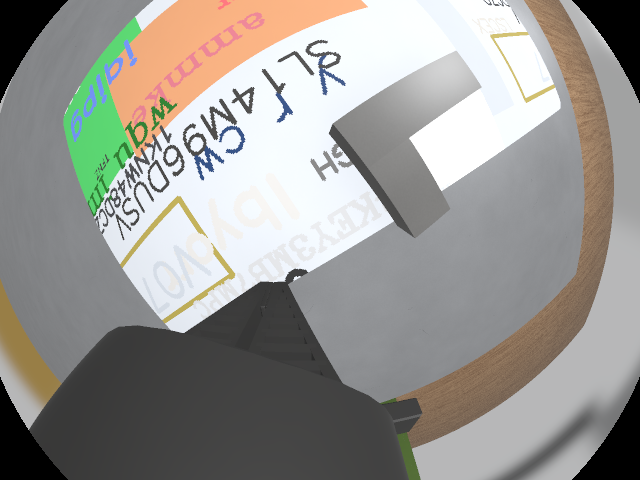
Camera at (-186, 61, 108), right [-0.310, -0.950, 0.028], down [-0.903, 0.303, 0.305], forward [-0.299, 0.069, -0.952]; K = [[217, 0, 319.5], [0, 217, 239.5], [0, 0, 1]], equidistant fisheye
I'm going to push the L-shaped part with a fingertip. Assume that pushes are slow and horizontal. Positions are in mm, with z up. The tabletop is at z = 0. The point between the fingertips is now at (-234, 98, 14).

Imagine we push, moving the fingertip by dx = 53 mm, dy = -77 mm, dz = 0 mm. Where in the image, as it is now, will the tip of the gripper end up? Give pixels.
(395, 137)

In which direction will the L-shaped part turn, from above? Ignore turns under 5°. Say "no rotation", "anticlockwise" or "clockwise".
no rotation

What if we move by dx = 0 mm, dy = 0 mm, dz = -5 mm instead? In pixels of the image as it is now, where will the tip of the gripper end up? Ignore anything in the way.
(275, 285)

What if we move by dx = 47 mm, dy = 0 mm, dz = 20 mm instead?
(218, 209)

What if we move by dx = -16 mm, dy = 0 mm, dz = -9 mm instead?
(287, 305)
